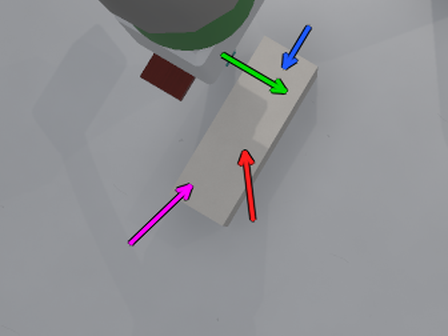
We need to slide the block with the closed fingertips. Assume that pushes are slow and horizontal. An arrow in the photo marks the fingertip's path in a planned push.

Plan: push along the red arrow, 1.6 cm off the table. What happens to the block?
It slides, and turns clockwise by about 15° (seen from above).
